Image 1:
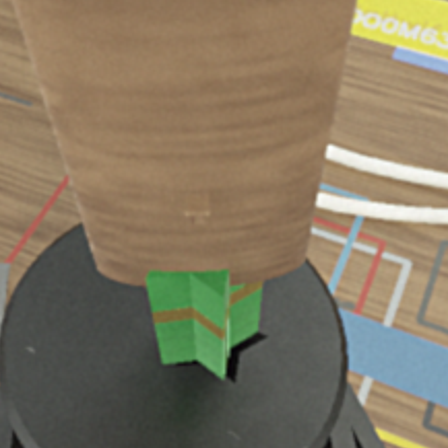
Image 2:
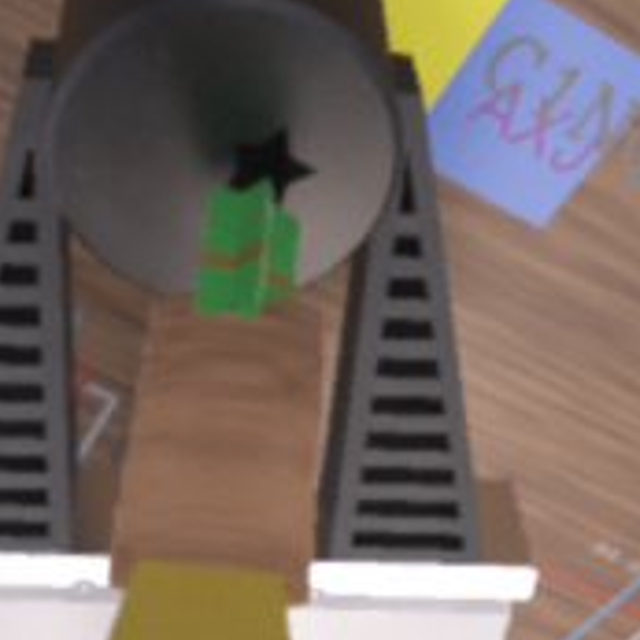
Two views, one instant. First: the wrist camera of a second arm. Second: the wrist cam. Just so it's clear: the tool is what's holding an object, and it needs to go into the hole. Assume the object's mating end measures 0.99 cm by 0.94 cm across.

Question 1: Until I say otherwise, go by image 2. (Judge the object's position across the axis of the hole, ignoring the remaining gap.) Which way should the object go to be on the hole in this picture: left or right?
right
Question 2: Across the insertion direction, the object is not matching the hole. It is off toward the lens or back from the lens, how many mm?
Back from the lens, 1.8 mm.
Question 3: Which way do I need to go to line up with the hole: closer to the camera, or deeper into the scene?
Closer to the camera.
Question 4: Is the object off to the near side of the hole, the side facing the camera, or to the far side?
far
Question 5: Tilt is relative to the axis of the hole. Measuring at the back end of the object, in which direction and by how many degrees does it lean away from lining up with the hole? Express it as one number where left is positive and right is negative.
+5°
